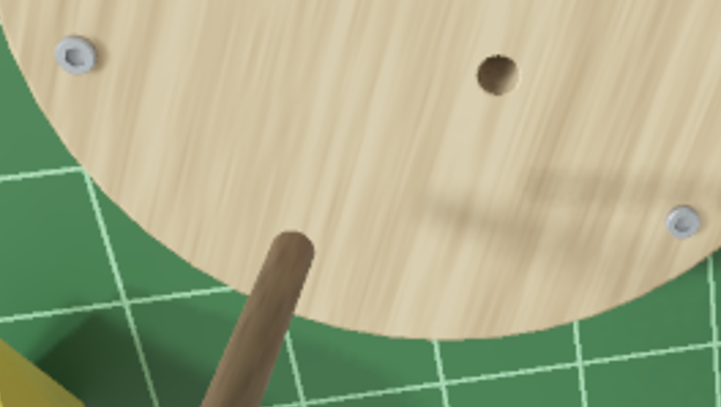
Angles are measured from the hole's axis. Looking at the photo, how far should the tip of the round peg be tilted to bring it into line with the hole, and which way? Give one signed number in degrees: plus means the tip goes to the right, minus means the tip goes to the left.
-6°
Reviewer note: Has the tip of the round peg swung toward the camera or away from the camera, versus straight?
The tip has swung 5° away from the camera.
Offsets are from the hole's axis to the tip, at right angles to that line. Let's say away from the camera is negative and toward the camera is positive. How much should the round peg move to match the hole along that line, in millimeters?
+11 mm
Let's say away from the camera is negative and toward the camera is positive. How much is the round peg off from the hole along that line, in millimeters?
-11 mm
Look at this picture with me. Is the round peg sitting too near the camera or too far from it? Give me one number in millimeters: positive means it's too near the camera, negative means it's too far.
-11 mm
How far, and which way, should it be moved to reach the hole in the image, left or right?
26 mm right
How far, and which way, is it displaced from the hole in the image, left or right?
26 mm left
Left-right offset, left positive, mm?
26 mm
